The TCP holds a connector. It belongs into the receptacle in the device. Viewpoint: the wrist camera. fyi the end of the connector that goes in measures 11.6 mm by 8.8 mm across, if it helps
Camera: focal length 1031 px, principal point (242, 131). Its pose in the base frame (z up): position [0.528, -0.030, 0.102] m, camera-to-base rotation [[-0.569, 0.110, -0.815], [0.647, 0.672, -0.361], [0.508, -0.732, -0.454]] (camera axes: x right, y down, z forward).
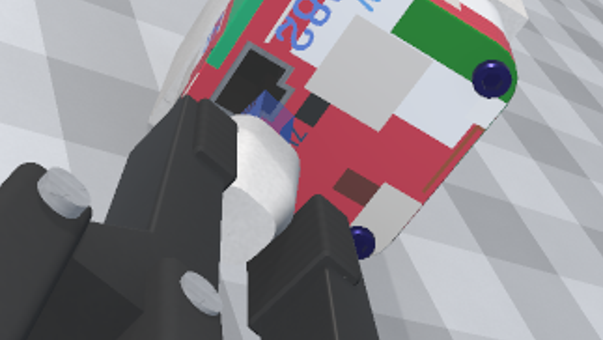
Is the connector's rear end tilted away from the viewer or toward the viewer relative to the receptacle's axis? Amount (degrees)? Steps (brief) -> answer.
If it were straight, the connector would be seen about 28° from end-on
It's seen about 23° from end-on
Its rear end leans 28 - 23 = 5° toward the viewer, so its tip points away from the viewer
So: 5° toward
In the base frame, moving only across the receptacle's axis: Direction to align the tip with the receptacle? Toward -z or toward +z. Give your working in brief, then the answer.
Move to the right ≈ -2.5 mm, along [-0.53, 0.78, 0.34]
Move away from the viewer ≈ -2.7 mm, along [-0.19, 0.28, -0.94]
z: -2.5 × 0.34 + -2.7 × -0.94 = 1.7 mm
So: +z
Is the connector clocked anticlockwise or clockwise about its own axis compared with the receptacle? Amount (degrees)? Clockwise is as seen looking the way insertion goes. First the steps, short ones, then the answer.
Across its tip, its midline runs from (237, 107) to (275, 142)
Matched to the receptacle, that would run from (234, 111) to (278, 138)
So it's rolled about 11° clockwise
So: 11° clockwise
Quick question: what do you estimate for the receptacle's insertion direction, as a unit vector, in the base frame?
[-0.83, -0.56, 0.00]
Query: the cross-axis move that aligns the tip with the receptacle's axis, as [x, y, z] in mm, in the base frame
[1.8, -2.7, 1.7]
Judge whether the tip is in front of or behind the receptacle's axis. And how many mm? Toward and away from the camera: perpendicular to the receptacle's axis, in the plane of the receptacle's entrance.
2.7 mm behind
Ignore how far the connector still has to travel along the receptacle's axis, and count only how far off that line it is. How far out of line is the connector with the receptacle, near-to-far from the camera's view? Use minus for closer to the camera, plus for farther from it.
+2.7 mm
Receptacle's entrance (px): (249, 86)
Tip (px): (256, 125)
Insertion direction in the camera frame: [0.11, -0.47, 0.88]
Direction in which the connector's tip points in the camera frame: [0.11, -0.39, 0.91]
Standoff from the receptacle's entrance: 8.2 mm
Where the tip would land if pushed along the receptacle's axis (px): (260, 103)
